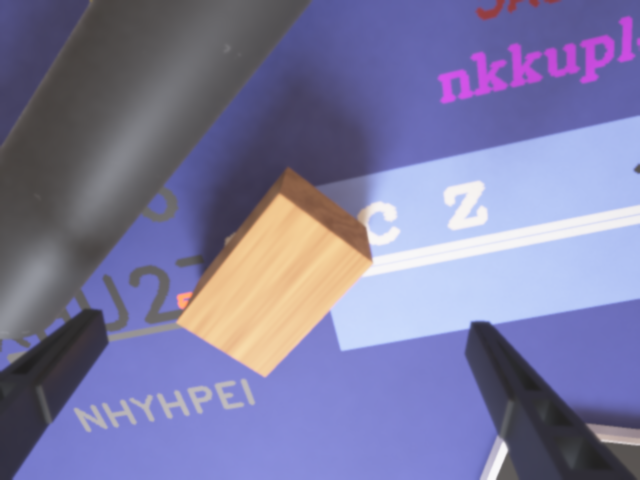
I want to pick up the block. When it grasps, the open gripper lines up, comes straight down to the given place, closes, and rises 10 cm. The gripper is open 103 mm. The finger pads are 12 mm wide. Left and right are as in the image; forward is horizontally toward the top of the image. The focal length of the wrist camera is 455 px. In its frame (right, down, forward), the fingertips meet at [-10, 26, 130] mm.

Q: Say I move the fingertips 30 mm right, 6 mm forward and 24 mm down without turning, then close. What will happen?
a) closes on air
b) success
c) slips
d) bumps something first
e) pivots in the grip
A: d

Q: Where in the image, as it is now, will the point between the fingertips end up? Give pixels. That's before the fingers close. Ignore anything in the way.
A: [384, 271]
